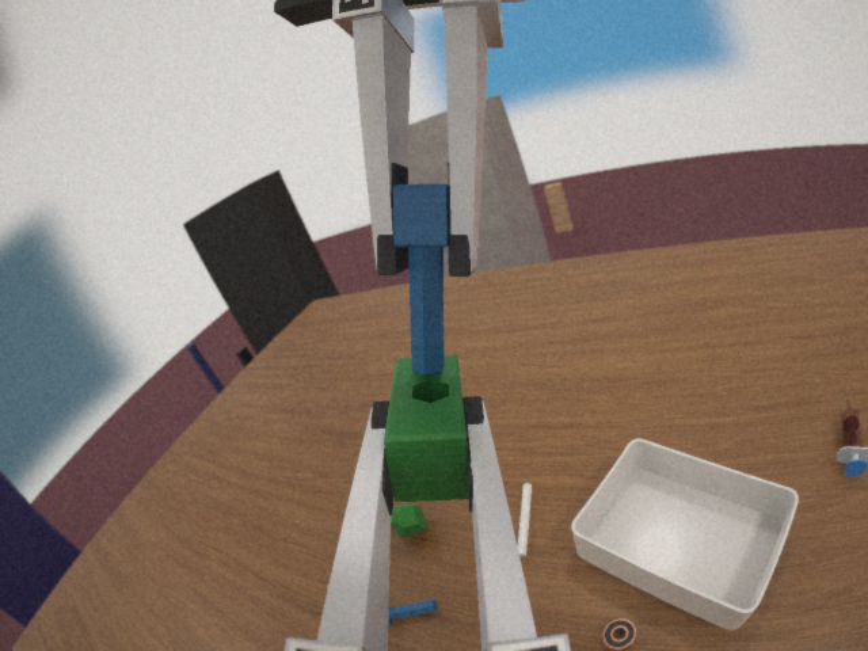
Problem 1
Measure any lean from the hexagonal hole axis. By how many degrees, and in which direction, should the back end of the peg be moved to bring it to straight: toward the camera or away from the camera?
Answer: 9°, toward the camera

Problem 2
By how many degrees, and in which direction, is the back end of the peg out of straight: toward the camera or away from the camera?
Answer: 9°, away from the camera

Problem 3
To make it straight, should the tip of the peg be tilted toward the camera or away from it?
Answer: The tip should be tilted 9° away from the camera.

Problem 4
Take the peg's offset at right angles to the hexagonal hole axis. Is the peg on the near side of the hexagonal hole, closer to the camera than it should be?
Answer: No

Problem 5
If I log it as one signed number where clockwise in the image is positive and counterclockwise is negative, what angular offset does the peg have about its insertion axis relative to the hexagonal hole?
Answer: 12°

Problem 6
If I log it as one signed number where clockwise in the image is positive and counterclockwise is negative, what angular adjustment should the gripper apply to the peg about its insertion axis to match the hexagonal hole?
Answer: -12°

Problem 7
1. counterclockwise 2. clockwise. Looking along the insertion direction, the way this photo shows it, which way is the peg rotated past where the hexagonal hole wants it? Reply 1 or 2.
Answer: 2

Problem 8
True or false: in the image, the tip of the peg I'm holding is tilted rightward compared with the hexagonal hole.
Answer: False

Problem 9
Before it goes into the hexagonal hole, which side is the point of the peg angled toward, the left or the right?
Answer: It's angled toward the left.

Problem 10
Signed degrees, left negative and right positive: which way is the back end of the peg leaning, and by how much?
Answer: +3°
